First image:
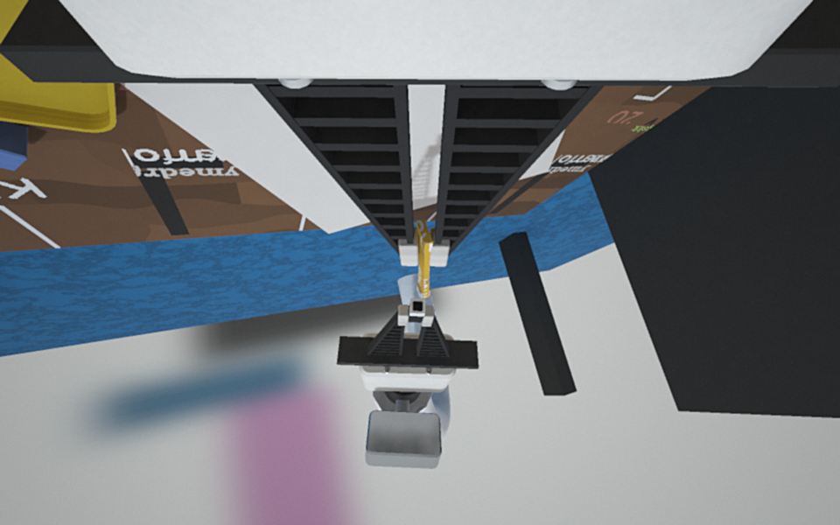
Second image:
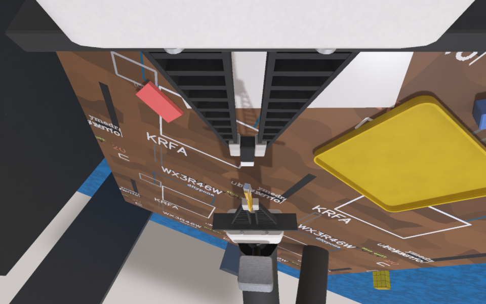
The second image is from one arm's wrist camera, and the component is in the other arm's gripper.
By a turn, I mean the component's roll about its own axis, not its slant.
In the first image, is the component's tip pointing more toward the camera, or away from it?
away
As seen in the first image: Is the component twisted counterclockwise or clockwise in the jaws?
counterclockwise
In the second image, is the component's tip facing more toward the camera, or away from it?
toward
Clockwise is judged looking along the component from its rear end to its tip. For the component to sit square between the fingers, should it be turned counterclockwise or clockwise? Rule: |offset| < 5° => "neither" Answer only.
clockwise
